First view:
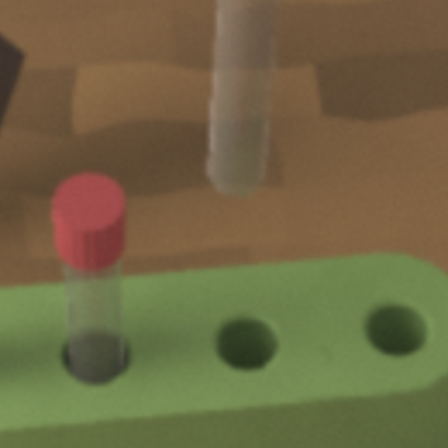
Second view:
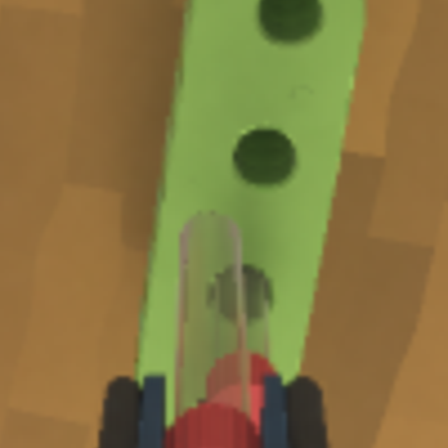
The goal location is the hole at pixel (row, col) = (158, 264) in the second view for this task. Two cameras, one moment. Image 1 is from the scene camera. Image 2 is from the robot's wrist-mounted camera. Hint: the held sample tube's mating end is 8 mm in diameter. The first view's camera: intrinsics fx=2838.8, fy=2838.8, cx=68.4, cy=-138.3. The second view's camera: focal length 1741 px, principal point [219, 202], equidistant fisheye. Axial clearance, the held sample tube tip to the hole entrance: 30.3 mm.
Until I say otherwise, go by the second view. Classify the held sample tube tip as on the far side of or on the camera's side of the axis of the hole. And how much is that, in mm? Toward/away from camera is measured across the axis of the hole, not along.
Camera's side, 0.5 mm
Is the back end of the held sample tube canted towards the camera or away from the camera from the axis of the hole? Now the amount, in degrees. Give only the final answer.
Towards, 2°
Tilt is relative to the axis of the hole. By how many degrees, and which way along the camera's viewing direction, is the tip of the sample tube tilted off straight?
2° away from the camera
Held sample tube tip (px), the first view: [236, 175]
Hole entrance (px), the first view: [247, 341]
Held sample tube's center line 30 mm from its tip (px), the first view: [245, 40]
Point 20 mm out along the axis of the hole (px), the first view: [248, 262]
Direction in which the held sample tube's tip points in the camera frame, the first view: [0.00, 0.69, 0.72]
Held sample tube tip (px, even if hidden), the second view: [210, 237]
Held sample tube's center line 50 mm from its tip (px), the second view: [212, 410]
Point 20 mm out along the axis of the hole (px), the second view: [268, 209]
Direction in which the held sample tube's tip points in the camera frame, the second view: [-0.01, -0.34, 0.94]
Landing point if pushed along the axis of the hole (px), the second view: [211, 156]
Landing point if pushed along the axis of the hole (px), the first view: [234, 298]
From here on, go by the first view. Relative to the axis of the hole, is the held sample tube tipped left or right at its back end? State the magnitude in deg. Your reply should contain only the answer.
Right, 2°
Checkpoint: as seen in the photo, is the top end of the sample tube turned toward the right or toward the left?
right
